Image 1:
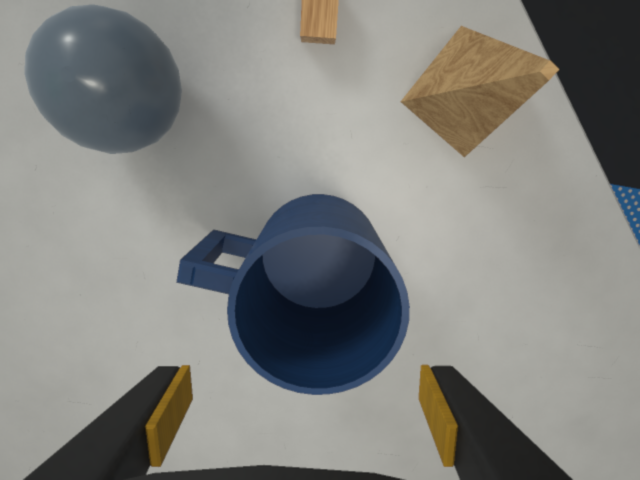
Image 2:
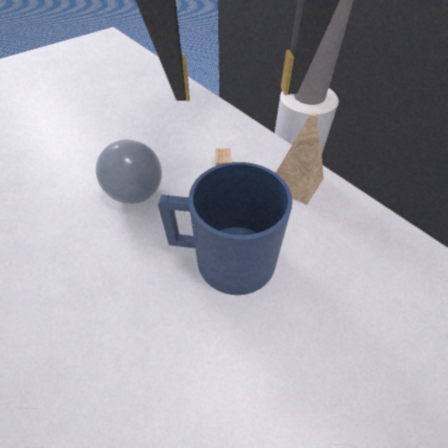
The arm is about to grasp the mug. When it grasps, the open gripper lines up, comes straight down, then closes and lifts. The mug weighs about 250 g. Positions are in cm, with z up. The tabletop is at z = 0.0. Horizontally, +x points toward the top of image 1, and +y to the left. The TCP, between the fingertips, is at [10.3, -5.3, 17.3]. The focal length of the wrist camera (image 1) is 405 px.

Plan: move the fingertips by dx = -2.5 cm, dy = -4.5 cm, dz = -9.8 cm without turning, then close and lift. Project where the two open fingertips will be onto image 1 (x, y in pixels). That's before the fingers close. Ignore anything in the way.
[342, 309] and [458, 309]

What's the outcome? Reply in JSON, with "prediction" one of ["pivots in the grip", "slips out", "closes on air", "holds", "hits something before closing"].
{"prediction": "holds"}

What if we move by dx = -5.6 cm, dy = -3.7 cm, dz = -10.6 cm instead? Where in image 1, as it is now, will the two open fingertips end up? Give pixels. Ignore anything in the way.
[326, 356] and [433, 356]
